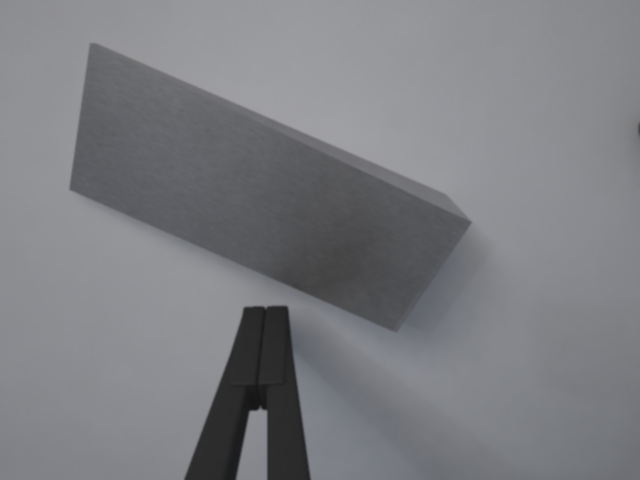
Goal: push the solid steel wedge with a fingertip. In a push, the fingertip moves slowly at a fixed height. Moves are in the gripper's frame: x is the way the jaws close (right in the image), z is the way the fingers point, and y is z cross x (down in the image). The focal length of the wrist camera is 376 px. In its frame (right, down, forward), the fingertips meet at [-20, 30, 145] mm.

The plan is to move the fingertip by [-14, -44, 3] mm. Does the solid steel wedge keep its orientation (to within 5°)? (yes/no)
no
